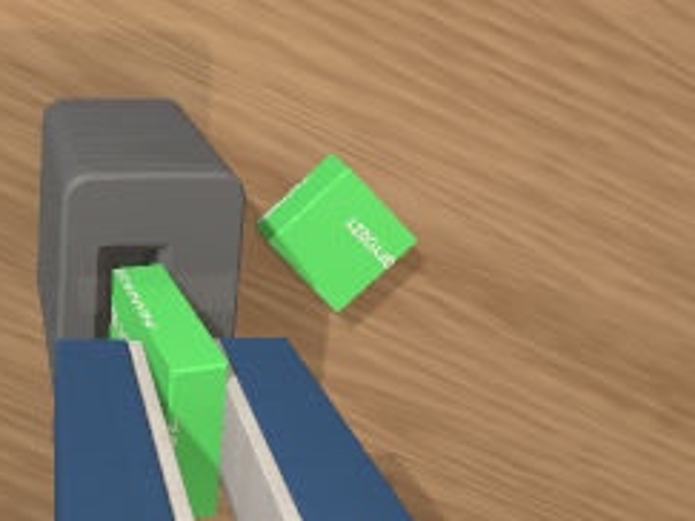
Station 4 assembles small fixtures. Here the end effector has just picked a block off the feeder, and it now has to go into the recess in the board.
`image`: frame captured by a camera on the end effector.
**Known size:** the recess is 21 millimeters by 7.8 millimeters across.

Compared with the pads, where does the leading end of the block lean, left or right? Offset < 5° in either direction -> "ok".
left

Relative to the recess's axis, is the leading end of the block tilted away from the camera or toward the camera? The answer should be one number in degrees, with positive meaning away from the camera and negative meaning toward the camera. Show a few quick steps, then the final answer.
Leading end at (133, 330)
20 mm back along its center line: (190, 438)
If it were straight, that would be at (169, 439)
The difference has a component of 7.0 px away from the camera
At about 7.32 px/mm, that's 7.0 / 7.32 = 1.0 mm
Its tail end leans asin(1.0 / 20) = 3° that way, so its leading end points toward the camera
Answer: -3

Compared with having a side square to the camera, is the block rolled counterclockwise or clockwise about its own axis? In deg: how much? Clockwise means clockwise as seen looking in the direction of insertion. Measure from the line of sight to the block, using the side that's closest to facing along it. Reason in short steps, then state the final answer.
Across its leading end, its midline runs from (109, 332) to (156, 327)
Square to the camera, that would run from (111, 343) to (154, 317)
So it's rolled about 28° clockwise
Answer: clockwise, 28°
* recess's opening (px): (131, 321)
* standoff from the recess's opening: 1.8 mm
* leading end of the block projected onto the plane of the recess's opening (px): (130, 322)
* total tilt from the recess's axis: 7°
